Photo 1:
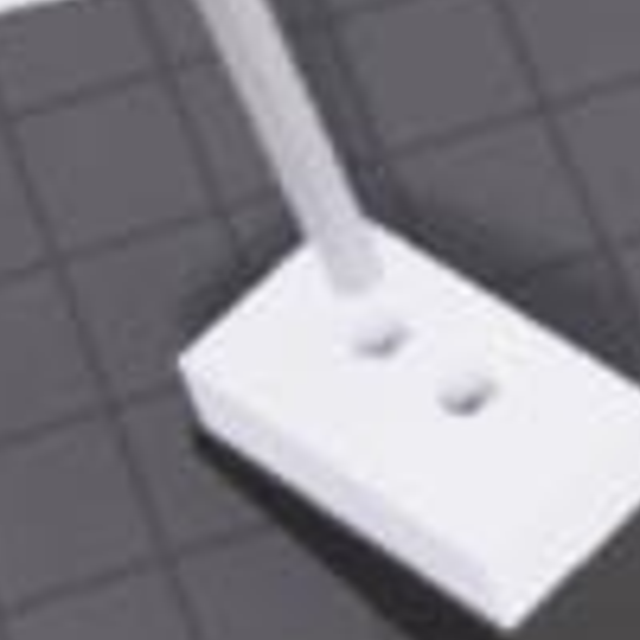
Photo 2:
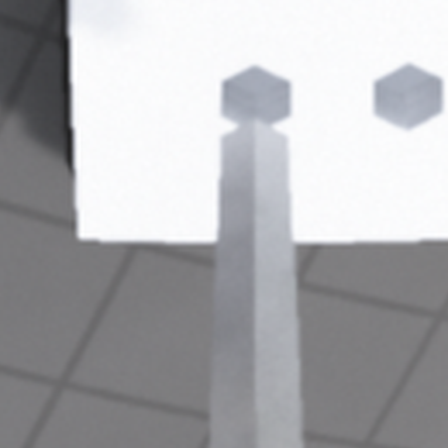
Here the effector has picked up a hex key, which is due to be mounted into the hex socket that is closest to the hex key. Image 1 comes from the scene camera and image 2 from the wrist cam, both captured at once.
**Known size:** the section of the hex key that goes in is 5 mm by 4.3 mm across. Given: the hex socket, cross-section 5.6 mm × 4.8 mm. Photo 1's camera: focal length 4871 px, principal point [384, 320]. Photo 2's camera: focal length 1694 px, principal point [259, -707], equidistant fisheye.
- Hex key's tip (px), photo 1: [357, 277]
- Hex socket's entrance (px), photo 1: [379, 335]
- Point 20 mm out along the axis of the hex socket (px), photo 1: [318, 171]
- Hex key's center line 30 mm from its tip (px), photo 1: [247, 35]
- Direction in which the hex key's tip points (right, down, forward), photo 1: [0.27, 0.59, 0.76]
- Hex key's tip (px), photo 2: [254, 149]
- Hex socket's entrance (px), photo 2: [255, 99]
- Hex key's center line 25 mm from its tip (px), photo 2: [255, 402]
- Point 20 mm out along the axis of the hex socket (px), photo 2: [254, 256]
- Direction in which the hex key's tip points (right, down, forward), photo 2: [0.00, -0.06, 1.00]
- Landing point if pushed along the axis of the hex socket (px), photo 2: [254, 98]
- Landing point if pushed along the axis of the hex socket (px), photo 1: [379, 334]

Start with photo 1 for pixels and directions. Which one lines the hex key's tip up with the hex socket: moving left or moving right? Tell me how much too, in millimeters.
0.0 mm

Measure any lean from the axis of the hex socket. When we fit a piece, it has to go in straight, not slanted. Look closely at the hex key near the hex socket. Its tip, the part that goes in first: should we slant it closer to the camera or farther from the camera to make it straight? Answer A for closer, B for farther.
A

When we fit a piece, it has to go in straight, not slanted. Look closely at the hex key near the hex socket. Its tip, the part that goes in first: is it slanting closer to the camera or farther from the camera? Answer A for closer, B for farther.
B

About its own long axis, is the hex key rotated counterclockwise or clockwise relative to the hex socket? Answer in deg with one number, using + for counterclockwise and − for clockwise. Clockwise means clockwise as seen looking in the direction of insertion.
0

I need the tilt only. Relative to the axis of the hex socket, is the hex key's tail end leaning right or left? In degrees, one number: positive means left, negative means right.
3

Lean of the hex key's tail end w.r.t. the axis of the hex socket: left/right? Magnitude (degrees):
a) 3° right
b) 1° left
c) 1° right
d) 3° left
d

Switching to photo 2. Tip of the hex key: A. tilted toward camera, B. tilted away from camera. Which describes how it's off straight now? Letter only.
A
